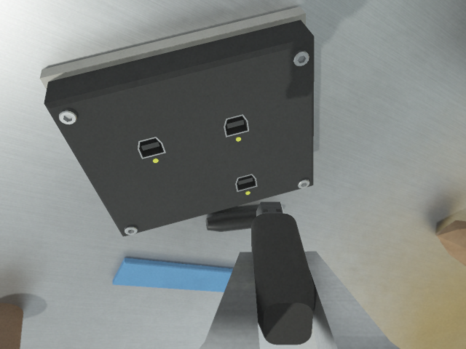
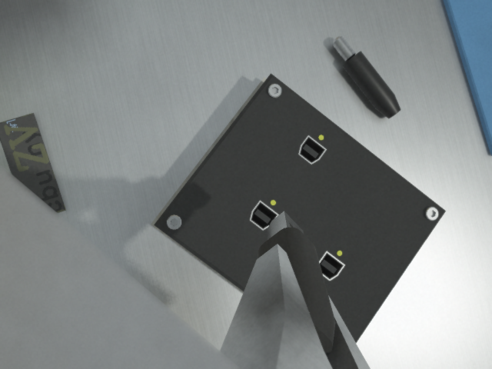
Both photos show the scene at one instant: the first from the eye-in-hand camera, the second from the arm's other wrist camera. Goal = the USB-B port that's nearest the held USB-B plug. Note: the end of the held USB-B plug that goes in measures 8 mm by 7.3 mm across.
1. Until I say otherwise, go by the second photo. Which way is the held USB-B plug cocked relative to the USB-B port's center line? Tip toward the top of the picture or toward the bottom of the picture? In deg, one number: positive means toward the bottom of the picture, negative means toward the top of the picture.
-25
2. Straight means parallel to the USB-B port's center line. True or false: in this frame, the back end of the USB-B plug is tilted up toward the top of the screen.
False
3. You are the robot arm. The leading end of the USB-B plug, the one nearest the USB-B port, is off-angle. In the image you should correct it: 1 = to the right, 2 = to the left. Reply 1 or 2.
2
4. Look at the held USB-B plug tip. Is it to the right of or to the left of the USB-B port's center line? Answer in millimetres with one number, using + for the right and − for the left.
-1.5
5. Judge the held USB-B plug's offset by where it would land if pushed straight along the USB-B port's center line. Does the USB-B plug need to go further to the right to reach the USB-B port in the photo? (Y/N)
Y
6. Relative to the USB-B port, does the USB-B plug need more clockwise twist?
No.
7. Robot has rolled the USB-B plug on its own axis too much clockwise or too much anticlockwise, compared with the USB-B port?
clockwise
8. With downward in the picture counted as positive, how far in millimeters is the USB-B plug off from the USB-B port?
+2.3 mm
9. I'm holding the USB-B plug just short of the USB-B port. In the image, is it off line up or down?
down
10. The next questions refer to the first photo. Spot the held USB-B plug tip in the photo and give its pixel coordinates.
(270, 212)
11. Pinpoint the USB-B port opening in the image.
(236, 125)
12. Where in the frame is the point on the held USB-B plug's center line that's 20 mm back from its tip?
(276, 251)
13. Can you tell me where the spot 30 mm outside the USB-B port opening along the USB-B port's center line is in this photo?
(257, 181)
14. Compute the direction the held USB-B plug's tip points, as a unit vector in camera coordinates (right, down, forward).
[0.01, -0.38, 0.93]
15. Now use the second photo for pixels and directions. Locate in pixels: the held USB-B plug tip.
(283, 228)
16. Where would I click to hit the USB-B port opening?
(262, 216)
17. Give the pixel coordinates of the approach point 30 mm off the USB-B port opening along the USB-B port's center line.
(277, 218)
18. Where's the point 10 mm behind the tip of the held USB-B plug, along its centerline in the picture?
(286, 247)
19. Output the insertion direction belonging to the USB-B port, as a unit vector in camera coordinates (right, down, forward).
[-0.12, 0.05, 0.99]
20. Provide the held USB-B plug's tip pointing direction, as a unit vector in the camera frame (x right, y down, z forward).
[0.01, -0.38, 0.93]
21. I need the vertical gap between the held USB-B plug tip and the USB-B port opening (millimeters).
45.5 mm
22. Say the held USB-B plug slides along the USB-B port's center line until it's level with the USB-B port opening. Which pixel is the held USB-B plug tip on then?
(259, 222)
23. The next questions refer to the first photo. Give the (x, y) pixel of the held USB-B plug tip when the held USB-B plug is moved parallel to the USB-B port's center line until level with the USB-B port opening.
(234, 119)
